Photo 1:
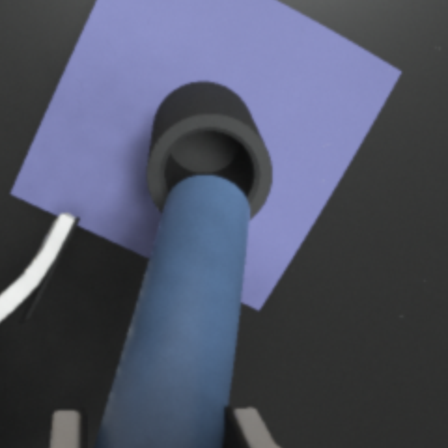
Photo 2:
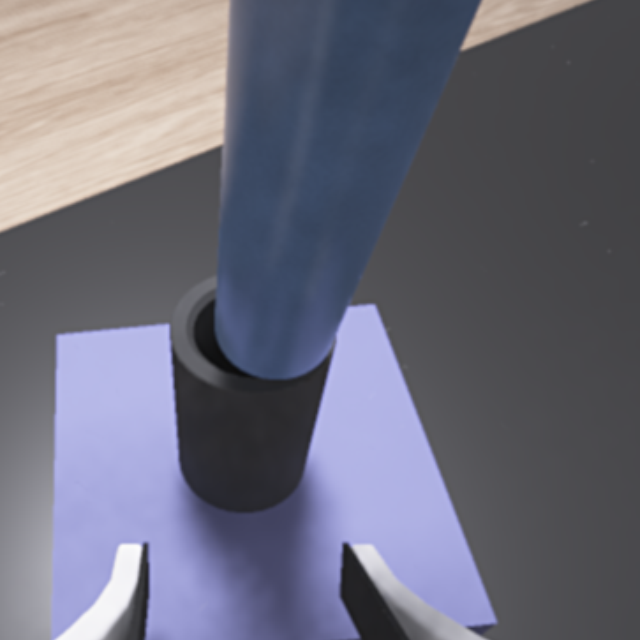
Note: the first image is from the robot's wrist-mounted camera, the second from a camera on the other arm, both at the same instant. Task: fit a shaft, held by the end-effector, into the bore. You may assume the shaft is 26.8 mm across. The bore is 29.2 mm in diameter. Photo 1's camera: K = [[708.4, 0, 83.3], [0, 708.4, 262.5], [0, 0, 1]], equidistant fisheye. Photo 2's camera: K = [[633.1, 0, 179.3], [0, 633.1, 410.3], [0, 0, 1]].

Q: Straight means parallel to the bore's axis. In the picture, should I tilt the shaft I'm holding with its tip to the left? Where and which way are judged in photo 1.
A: Yes

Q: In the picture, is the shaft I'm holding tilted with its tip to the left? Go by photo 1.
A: No

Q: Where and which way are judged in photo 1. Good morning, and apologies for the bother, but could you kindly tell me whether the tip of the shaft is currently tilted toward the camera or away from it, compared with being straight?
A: Toward

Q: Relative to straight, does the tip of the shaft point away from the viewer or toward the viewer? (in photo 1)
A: toward

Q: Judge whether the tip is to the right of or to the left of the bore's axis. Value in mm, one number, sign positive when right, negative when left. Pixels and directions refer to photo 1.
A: -2.3

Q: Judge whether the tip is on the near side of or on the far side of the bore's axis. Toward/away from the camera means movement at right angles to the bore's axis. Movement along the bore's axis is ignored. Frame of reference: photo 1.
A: Far side

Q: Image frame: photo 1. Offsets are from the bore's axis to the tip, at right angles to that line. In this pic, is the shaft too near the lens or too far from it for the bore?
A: Too far

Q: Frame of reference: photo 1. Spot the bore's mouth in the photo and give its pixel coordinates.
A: (209, 176)

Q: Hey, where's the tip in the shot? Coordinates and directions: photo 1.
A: (207, 212)

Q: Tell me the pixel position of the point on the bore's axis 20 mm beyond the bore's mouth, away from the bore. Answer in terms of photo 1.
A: (212, 196)

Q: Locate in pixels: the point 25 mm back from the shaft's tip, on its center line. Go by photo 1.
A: (198, 260)

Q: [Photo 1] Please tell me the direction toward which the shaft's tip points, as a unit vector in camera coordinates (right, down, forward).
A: [0.24, -0.60, 0.76]

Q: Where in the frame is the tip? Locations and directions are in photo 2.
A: (274, 324)

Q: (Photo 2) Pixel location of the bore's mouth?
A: (252, 326)

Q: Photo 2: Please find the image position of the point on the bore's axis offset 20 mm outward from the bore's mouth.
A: (257, 263)

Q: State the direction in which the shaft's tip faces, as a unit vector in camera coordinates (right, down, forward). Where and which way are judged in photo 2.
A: [0.03, 0.35, 0.94]

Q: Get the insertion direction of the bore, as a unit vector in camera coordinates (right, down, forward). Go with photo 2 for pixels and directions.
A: [0.04, 0.58, 0.82]

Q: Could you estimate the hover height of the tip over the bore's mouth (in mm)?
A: 9.3 mm

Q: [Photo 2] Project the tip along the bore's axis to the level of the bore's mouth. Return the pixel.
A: (271, 351)

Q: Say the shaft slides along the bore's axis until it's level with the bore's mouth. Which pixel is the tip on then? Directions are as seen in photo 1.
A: (206, 202)

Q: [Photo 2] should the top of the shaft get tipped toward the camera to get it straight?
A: no

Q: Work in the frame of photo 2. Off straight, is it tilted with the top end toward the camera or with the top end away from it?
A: Top toward
